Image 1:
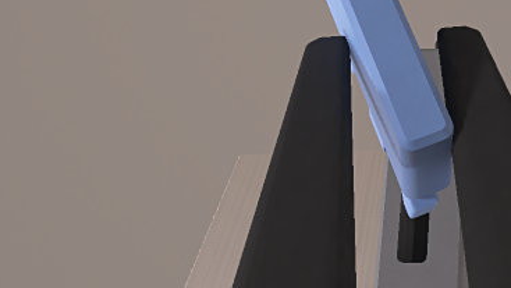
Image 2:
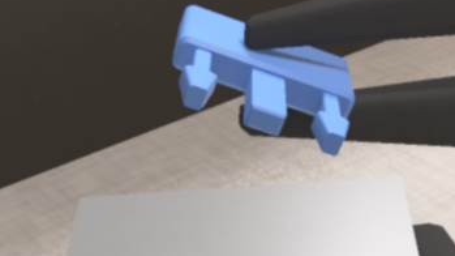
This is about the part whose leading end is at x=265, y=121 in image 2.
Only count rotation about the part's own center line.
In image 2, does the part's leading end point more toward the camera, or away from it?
Toward

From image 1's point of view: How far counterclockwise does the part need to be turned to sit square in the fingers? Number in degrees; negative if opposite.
-17
